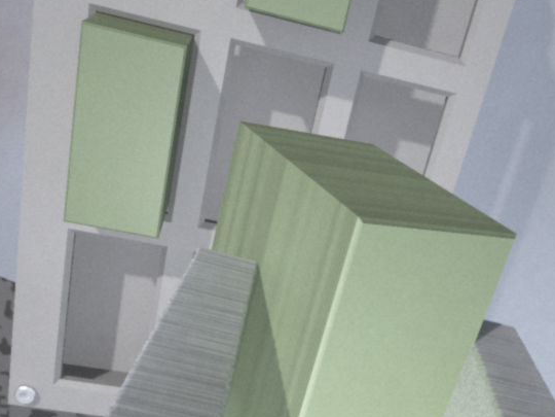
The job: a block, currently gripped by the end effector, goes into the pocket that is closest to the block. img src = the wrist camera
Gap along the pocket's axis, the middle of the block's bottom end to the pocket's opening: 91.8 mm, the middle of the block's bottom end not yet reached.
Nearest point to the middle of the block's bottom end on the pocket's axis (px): [271, 281]

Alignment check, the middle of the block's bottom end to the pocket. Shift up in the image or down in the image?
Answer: Down

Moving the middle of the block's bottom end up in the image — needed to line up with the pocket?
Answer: No
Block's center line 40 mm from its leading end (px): [381, 400]

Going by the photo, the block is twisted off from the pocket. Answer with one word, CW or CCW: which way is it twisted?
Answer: CW

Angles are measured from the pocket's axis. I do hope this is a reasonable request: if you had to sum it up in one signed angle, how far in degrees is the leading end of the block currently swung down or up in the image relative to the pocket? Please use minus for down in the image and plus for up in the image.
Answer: +4.1°

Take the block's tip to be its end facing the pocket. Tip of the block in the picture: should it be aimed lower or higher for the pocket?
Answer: lower
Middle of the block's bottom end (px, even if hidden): [272, 273]
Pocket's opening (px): [263, 148]
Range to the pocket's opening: 21.8 cm
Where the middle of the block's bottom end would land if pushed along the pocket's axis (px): [263, 143]

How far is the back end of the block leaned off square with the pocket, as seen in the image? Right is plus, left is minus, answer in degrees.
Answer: 20.3°
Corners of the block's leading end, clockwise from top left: [240, 123], [367, 145], [297, 390], [181, 394]
